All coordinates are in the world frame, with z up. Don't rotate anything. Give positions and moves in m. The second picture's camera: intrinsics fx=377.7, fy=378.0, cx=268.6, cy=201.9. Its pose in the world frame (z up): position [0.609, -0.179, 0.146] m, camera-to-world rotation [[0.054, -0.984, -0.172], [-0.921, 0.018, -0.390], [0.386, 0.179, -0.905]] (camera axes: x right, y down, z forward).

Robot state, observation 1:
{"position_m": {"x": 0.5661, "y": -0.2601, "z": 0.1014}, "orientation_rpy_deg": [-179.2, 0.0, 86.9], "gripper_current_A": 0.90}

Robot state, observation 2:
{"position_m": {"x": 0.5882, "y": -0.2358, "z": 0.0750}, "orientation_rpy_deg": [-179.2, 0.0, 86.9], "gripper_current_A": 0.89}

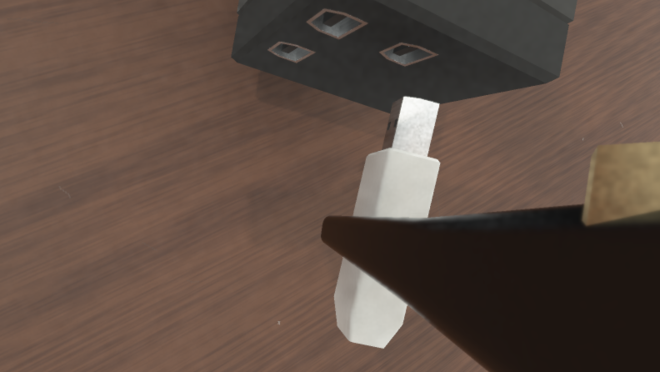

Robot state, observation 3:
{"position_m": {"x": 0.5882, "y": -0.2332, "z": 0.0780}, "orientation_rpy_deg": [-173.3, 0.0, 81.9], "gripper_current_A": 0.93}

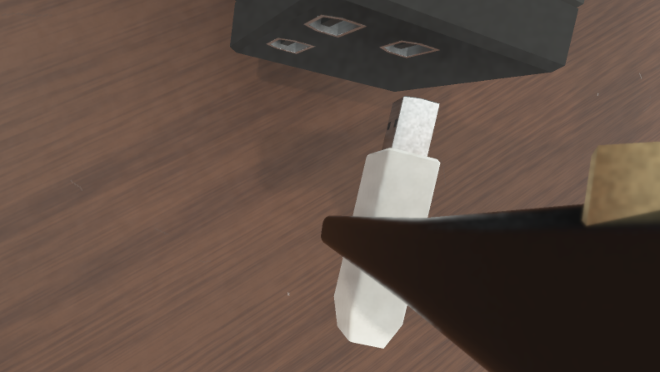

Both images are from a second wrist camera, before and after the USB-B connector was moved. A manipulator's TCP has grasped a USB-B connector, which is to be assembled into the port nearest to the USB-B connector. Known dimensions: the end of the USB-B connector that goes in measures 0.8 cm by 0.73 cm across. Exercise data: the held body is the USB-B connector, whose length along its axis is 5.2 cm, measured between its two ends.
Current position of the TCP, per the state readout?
{"x": 0.5882, "y": -0.2332, "z": 0.0780}
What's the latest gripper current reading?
0.93 A
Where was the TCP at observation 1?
{"x": 0.5661, "y": -0.2601, "z": 0.1014}
